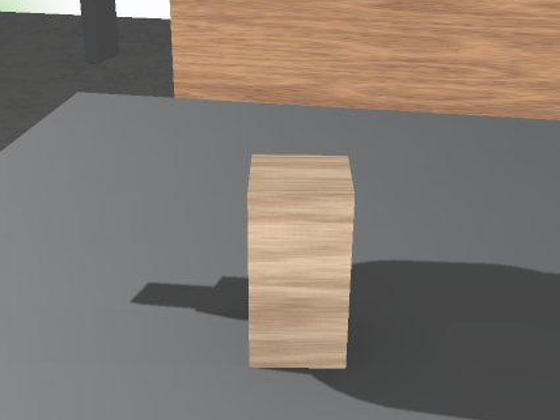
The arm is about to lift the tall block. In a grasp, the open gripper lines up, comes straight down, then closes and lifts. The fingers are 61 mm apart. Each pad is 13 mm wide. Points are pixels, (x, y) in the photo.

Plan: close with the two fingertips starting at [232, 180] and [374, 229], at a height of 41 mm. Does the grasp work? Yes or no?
No
